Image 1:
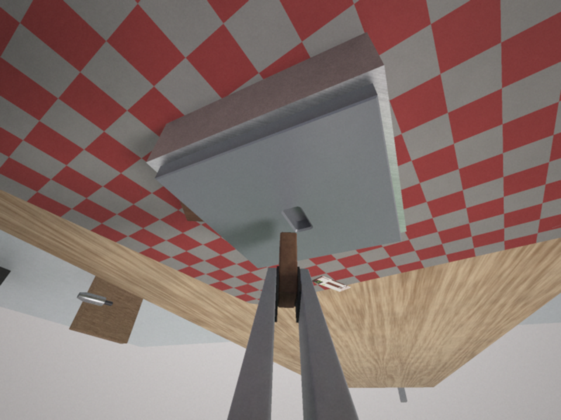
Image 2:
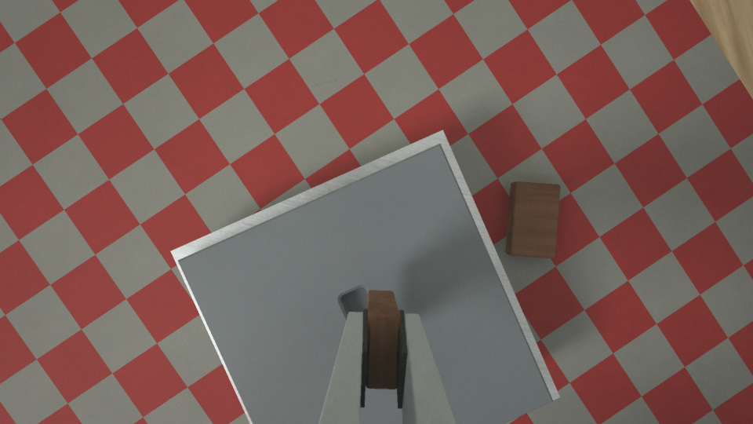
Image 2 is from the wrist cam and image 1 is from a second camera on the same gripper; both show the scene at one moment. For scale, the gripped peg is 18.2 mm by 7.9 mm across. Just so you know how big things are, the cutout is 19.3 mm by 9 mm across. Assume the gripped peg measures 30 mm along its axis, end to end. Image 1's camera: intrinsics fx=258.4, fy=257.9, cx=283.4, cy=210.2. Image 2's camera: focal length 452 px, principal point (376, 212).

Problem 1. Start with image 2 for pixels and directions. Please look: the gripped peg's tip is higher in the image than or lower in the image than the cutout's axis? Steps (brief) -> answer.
Tip at (379, 319), cutout at (363, 318)
Gap along the axis ≈ 11.6 mm
Pushed straight in, it lands at (378, 310)
Its miss has a component of 7.6 px up in the image
Scale that way ≈ 3.01 px/mm
Offset = 7.6 / 3.01 = 2.5 mm
Final answer: Higher

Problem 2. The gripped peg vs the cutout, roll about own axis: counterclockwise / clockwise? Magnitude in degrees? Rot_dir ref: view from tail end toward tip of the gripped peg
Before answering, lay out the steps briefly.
Across its tip, its midline runs from (369, 319) to (390, 320)
Matched to the cutout, that would run from (370, 324) to (389, 315)
So it's rolled about 26° clockwise
Final answer: Clockwise, 26 degrees
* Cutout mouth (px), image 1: (297, 220)
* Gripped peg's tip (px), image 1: (287, 241)
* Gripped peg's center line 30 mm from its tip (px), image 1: (287, 301)
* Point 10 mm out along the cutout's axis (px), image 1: (298, 236)
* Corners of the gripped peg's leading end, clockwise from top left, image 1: (281, 231), (295, 232), (293, 250), (280, 249)
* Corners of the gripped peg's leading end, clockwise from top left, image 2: (370, 291), (391, 292), (389, 347), (368, 346)
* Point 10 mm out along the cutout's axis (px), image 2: (363, 326)
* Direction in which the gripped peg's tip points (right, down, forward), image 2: [-0.02, -0.02, 1.00]
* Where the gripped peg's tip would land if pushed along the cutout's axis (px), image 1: (287, 222)

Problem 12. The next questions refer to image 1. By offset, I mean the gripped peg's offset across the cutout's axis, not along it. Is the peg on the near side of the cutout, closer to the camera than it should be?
No
